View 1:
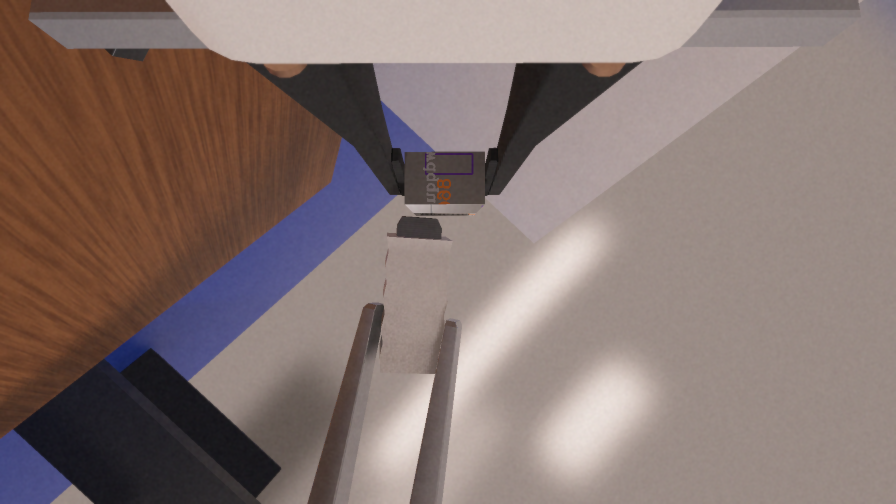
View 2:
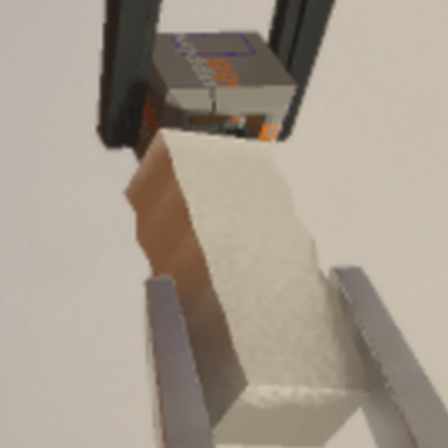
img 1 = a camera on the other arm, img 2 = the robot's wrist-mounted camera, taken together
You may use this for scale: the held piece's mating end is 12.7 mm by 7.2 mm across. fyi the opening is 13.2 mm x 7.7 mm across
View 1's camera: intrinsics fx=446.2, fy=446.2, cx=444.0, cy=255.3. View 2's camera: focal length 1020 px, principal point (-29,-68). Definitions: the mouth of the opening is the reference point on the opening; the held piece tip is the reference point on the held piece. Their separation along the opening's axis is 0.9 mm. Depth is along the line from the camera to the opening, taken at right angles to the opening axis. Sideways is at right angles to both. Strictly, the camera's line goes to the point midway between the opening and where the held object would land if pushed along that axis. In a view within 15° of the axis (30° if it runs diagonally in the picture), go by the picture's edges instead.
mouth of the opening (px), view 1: (444,214)
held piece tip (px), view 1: (419,217)
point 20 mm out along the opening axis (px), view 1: (444,282)
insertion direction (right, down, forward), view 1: [0.00, -1.00, -0.03]
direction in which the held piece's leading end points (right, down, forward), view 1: [0.08, -0.99, -0.12]
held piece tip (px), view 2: (186,140)
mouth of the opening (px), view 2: (225,136)
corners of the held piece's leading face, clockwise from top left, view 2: (163,124), (222,131), (207,155), (150,149)
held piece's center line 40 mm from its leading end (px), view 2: (273,380)
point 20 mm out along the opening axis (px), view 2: (282,232)
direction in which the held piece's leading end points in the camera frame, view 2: [-0.11, -0.59, 0.80]
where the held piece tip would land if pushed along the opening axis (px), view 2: (184,136)
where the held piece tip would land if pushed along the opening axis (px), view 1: (419,214)
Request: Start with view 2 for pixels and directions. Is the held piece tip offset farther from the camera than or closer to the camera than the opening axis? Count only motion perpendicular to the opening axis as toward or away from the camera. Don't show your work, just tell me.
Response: closer
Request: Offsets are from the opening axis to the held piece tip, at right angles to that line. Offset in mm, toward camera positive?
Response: 5 mm
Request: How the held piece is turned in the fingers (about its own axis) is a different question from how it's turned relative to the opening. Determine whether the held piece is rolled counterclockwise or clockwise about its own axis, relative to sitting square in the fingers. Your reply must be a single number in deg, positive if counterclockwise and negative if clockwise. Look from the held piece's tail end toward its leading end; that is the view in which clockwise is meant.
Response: -20
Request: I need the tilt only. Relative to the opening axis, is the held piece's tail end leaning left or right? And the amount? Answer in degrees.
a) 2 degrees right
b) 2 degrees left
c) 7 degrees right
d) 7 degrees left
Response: d
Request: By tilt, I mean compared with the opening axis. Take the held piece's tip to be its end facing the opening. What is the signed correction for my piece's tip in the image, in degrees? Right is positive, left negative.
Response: -7°
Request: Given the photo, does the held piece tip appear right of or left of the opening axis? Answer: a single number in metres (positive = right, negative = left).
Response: -0.006
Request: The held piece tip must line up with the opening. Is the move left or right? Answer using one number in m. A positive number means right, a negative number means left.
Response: 0.006
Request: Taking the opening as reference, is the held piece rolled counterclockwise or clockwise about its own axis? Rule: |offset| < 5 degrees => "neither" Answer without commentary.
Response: clockwise
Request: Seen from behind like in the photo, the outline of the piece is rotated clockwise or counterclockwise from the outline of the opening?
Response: clockwise
